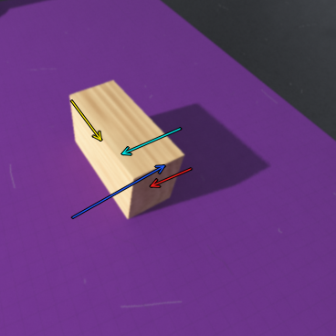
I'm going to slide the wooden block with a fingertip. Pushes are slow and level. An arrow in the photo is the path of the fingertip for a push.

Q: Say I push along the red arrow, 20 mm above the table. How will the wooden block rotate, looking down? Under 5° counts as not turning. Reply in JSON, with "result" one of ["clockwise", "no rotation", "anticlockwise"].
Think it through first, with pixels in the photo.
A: The push goes from (190, 168) to (151, 186).
In the photo, it goes mostly left.
The center of mass is at (120, 146). Projected to the push's height, it's at (119, 151).
The push's line passes below the center of mass.
Pushing left, below the center of mass, turns it clockwise.
Answer: {"result": "clockwise"}
